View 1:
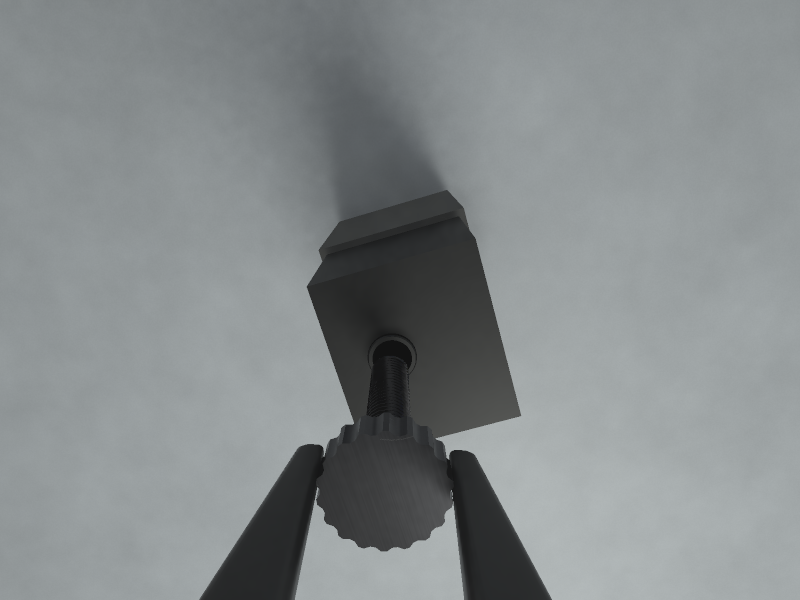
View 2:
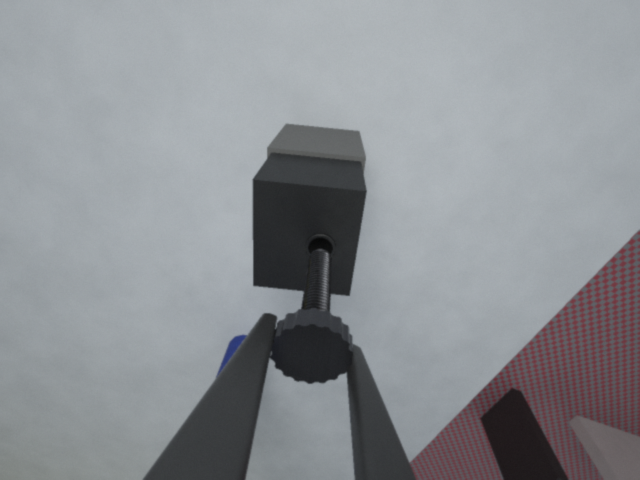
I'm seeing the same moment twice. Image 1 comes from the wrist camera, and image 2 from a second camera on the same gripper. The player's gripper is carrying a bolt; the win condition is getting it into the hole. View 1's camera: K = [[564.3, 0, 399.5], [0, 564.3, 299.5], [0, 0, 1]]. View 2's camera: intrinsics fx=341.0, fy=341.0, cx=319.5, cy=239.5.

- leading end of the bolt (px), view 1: (390, 372)
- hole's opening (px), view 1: (392, 358)
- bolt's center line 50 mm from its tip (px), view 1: (386, 458)
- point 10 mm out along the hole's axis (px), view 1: (391, 370)
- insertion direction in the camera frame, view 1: [0.00, -0.27, 0.96]
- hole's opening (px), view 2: (320, 248)
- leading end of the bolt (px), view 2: (320, 258)
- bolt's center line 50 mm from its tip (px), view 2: (313, 328)
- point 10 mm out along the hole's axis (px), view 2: (319, 258)
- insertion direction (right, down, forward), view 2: [0.05, -0.48, 0.88]
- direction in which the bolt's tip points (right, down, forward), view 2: [0.05, -0.48, 0.88]
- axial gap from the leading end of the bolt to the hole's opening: 10.5 mm
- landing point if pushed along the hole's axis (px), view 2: (321, 248)
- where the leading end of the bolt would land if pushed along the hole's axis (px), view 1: (390, 359)
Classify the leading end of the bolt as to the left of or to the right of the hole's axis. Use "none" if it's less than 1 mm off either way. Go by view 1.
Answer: none
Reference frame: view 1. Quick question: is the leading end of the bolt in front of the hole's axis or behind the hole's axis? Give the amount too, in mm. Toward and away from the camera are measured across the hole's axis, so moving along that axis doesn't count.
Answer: behind, 0.3 mm
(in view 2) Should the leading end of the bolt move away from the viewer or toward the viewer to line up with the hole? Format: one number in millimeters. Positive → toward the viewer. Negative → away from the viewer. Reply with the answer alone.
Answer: -0.1
